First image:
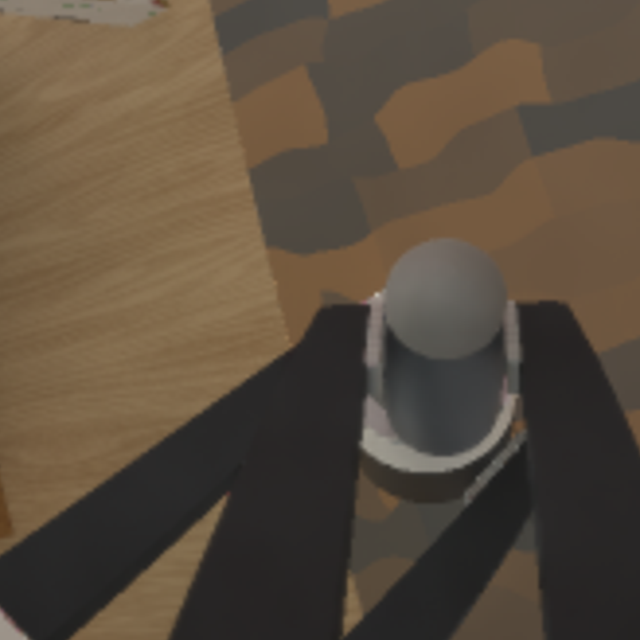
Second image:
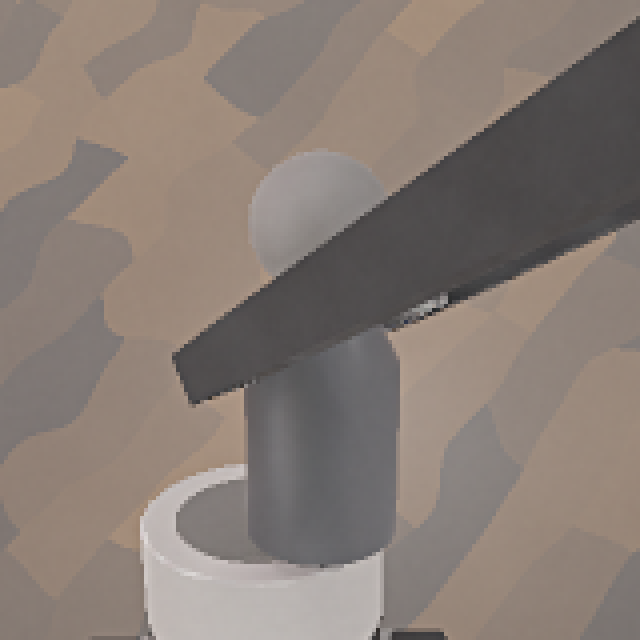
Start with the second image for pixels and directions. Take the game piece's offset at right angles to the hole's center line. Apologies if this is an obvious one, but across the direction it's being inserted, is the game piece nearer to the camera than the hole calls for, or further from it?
nearer
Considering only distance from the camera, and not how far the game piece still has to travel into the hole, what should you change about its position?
Move it farther from the camera
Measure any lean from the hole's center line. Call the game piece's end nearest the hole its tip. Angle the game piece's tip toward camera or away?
away
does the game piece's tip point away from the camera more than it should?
no
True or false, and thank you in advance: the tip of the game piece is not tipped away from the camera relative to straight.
True
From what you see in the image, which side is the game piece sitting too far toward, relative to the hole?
The right
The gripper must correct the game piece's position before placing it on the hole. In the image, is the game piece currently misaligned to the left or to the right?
To the right
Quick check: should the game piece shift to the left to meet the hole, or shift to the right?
It should shift to the left.
